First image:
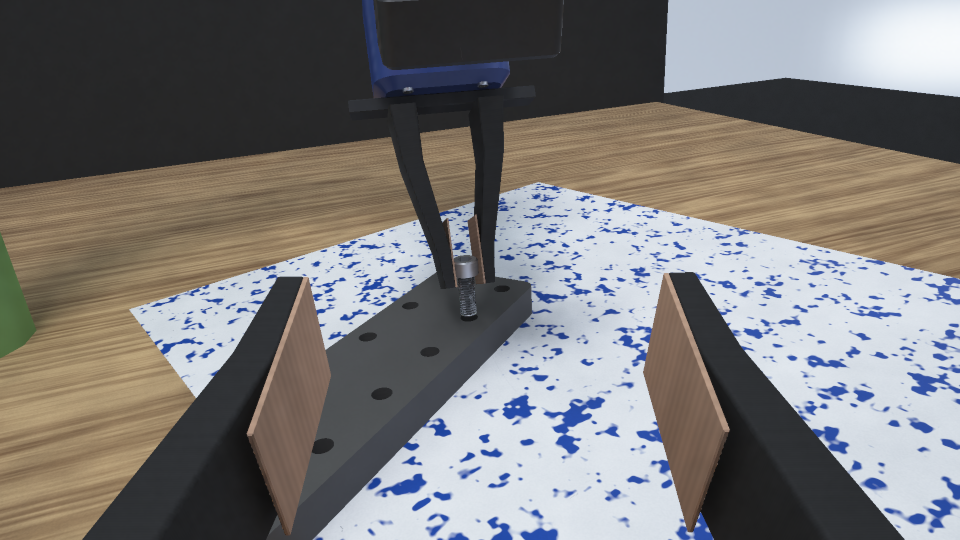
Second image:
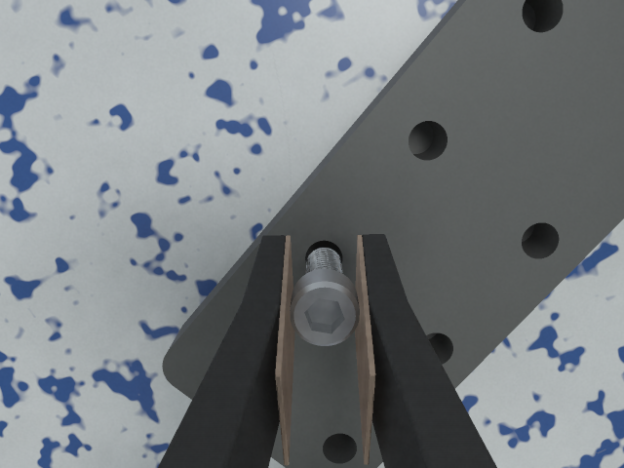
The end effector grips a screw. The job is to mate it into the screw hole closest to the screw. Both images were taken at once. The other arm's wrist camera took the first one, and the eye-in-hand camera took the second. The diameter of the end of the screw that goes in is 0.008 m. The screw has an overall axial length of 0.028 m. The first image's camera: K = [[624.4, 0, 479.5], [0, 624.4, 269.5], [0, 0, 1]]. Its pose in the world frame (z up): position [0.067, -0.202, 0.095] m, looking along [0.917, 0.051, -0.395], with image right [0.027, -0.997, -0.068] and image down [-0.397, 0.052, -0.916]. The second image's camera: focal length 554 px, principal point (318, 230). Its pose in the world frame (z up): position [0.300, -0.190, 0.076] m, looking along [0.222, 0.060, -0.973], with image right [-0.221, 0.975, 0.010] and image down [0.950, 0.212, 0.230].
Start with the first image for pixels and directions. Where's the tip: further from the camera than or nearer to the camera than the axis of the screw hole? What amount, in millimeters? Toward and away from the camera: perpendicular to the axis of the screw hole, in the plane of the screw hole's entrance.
further, 0.6 mm
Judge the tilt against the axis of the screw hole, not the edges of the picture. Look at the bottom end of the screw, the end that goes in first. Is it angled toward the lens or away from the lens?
toward
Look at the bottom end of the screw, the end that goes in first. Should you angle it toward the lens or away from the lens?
away
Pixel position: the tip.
(468, 313)
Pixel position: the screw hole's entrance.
(469, 317)
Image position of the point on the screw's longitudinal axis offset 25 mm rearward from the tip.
(464, 264)
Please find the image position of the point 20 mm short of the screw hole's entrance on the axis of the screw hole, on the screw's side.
(465, 279)
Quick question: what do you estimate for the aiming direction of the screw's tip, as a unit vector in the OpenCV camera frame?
[0.06, 0.93, 0.35]
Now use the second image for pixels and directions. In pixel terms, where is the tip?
(324, 263)
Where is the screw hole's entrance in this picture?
(323, 258)
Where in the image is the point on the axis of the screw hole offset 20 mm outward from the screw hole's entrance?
(325, 287)
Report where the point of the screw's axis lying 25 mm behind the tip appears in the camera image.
(324, 309)
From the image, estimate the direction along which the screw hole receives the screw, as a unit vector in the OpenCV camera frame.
[-0.01, -0.23, 0.97]
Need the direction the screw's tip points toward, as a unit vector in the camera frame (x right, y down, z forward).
[0.01, -0.27, 0.96]
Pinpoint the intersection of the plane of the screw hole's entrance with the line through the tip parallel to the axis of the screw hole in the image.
(323, 261)
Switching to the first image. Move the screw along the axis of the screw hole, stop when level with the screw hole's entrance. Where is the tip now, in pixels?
(468, 316)
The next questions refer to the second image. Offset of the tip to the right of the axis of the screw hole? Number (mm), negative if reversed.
0.0
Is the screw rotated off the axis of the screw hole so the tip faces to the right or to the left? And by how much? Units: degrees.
right, 1°
